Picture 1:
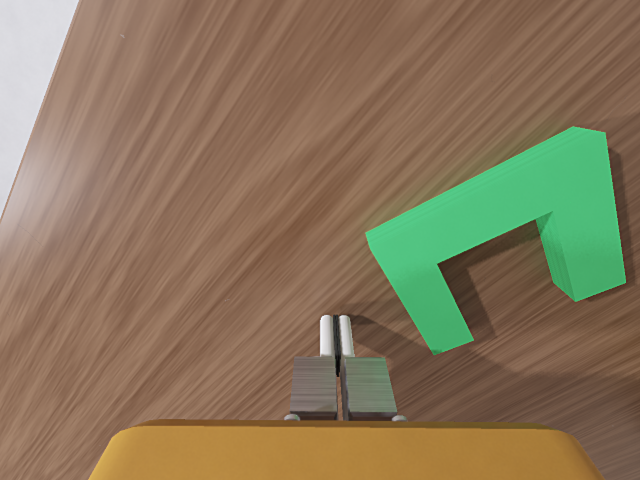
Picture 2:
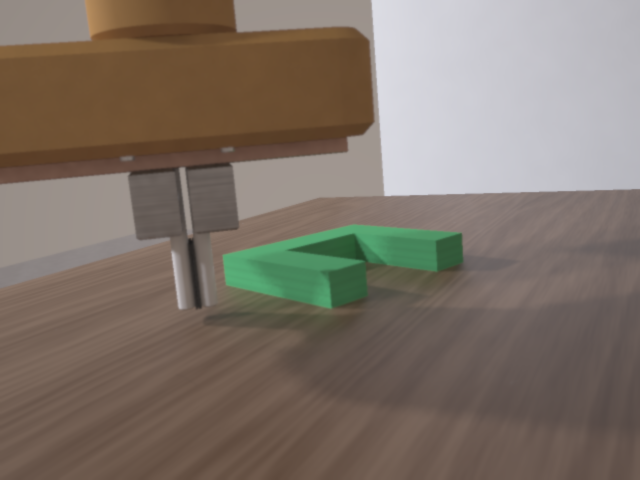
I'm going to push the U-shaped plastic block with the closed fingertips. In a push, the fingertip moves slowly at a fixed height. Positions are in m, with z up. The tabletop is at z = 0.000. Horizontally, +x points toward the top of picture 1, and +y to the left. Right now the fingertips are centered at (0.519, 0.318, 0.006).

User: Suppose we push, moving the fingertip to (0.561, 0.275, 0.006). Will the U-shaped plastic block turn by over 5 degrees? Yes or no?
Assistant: Yes
